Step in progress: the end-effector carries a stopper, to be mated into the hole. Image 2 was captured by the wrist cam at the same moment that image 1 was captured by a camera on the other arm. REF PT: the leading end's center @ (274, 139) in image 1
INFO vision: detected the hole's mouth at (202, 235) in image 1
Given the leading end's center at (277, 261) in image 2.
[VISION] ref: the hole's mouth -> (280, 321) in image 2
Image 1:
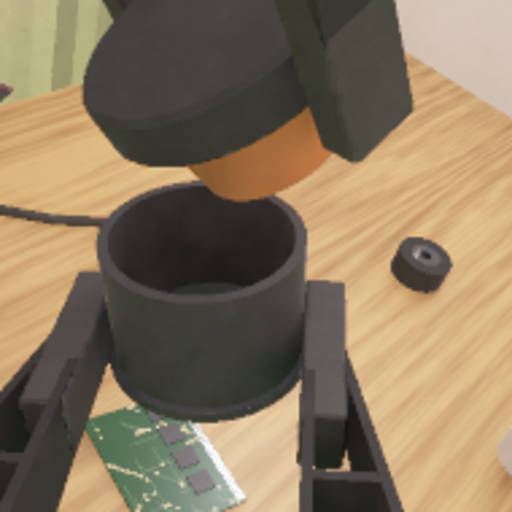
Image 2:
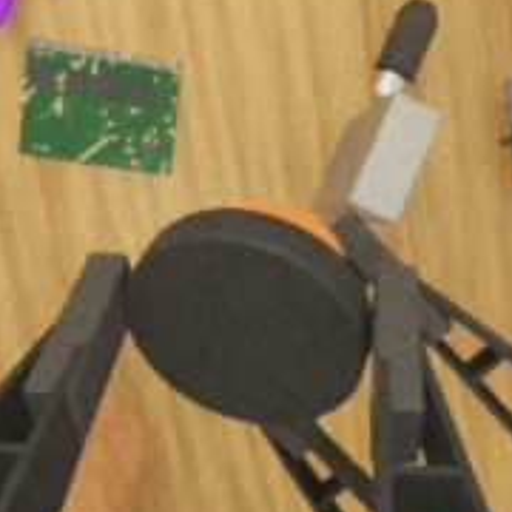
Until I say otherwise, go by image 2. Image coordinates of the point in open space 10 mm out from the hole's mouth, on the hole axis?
(275, 334)
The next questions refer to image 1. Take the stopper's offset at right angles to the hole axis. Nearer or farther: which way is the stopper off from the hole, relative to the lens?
Farther
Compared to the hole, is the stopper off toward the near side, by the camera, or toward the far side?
Toward the far side, 10 mm.
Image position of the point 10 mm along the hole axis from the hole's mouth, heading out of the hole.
(198, 185)
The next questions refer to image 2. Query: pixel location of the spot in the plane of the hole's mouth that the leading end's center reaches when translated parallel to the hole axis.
(283, 249)
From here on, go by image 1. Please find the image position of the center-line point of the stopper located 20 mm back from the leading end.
(219, 41)
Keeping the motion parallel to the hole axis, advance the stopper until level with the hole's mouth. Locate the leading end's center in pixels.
(273, 203)
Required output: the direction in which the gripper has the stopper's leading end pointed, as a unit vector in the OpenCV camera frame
[0.42, 0.54, 0.72]
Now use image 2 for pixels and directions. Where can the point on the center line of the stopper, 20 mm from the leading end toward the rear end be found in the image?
(248, 325)
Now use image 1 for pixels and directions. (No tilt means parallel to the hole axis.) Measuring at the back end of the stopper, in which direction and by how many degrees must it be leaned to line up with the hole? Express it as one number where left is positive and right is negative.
-26°
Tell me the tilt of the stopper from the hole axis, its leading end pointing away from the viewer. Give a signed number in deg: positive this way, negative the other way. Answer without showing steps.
8
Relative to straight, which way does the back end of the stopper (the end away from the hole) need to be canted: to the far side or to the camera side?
Far side
